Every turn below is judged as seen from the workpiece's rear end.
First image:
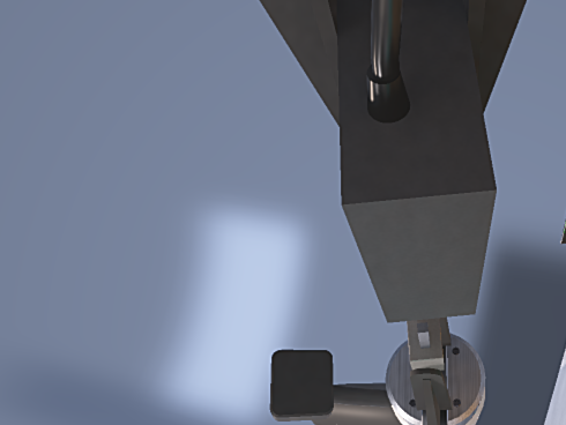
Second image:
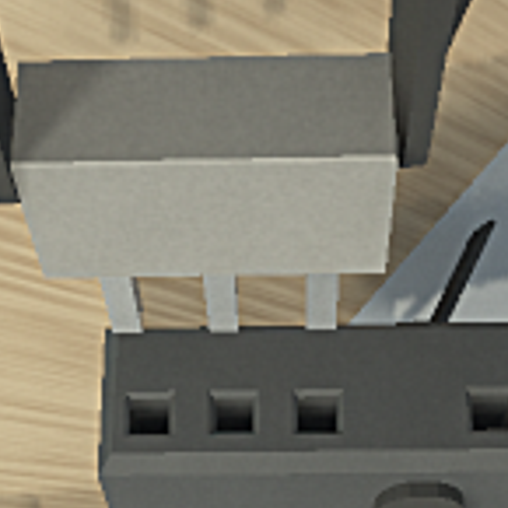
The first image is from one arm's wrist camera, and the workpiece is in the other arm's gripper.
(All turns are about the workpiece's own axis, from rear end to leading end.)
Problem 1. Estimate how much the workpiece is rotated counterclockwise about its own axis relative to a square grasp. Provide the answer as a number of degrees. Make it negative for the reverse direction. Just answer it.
-5
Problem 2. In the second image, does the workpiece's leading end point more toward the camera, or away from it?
away
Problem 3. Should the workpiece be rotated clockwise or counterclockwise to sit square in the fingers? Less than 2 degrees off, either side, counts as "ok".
counterclockwise
